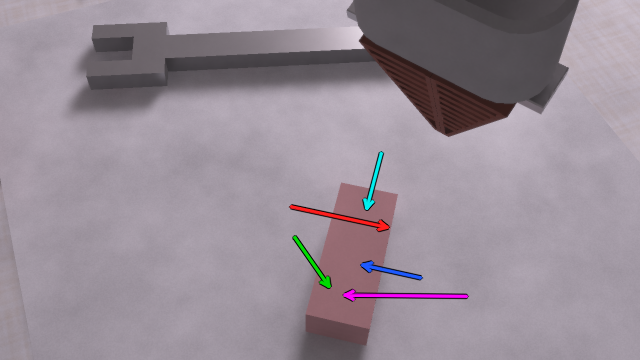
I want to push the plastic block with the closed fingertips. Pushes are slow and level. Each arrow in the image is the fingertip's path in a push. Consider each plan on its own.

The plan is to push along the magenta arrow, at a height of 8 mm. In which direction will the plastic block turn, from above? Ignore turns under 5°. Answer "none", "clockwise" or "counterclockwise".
clockwise

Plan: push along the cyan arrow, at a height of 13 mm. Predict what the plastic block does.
It slides along with almost no turn.

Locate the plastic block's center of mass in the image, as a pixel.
[353, 260]
